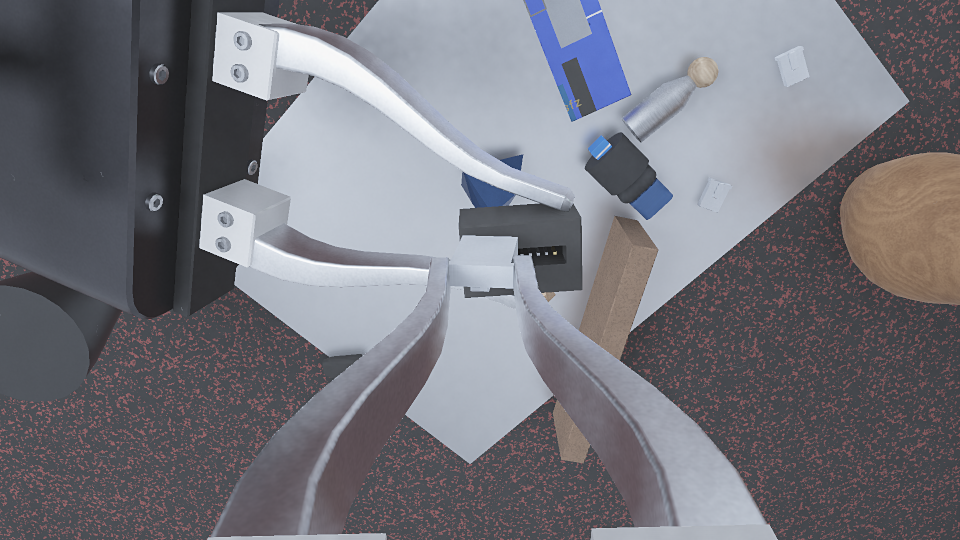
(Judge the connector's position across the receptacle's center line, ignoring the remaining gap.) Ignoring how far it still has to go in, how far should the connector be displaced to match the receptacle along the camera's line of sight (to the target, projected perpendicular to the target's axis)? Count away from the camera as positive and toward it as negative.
+6.1 mm

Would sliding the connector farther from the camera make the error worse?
No

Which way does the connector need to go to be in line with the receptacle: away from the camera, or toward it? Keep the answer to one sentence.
It needs to go away from the camera.

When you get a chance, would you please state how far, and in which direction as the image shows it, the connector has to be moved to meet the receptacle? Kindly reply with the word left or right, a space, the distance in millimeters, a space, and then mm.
right 10.9 mm

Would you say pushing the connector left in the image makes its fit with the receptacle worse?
Yes

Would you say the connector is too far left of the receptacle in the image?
Yes

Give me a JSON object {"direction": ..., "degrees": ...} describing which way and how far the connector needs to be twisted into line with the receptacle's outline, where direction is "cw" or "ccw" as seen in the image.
{"direction": "ccw", "degrees": 3}

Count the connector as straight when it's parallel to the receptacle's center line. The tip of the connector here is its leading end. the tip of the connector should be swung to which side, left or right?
left
